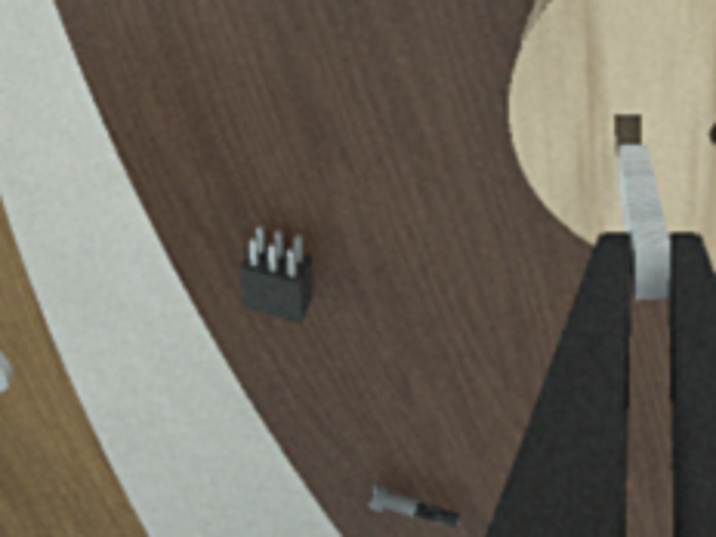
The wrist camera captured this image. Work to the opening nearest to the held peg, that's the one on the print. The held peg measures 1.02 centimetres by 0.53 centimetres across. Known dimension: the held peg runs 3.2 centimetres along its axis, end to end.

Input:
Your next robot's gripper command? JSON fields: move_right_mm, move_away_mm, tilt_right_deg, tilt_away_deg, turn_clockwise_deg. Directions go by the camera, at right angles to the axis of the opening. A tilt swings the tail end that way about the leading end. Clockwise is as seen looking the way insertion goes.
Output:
{"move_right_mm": -1.2, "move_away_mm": 1.7, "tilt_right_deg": -6, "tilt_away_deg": 6, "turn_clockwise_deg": 0}

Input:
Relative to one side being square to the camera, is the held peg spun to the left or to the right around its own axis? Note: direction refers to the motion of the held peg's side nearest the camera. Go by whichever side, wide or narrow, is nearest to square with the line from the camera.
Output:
Right

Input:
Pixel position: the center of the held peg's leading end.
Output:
(633, 169)

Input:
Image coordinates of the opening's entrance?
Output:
(628, 136)

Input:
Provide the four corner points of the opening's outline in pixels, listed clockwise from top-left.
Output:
(614, 113), (642, 113), (642, 157), (615, 157)

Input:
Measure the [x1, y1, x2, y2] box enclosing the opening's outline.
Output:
[614, 113, 642, 157]

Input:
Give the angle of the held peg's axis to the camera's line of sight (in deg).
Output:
31 degrees

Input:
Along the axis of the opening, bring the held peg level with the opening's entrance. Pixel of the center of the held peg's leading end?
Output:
(634, 128)

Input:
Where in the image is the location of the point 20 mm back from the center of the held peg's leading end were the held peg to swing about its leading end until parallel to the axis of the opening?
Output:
(631, 239)
